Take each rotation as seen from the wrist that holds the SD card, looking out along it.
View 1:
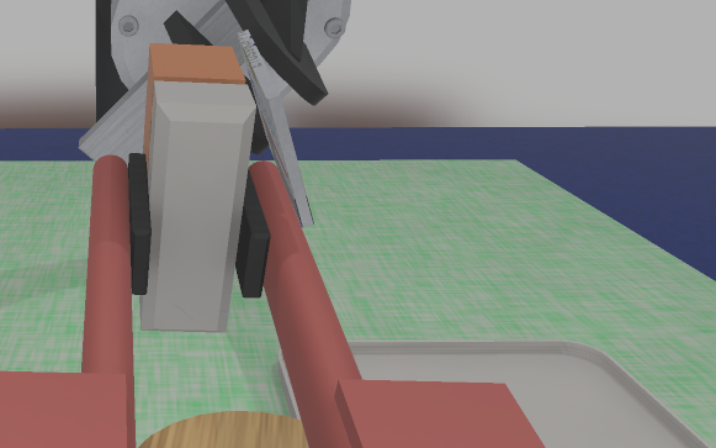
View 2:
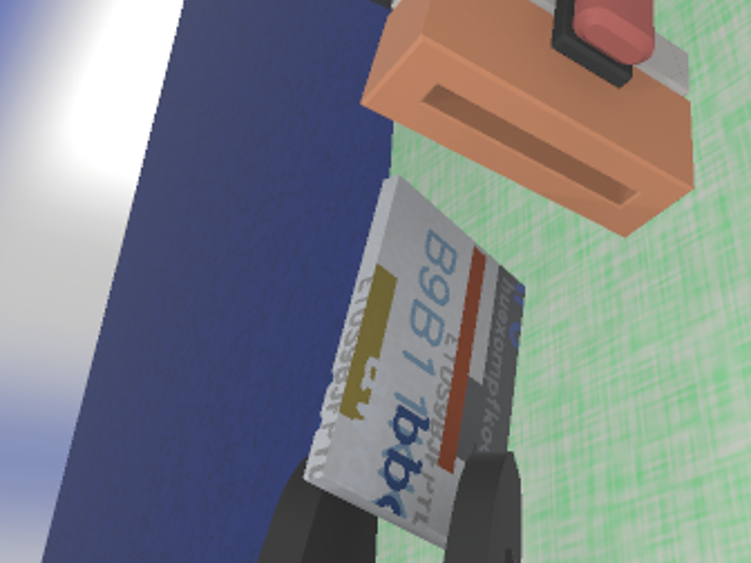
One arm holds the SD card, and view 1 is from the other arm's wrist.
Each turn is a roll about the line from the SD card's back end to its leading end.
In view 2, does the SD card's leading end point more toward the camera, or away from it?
away

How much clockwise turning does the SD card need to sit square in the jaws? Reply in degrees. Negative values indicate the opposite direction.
+27.8

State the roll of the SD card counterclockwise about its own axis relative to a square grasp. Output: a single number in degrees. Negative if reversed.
+27.8
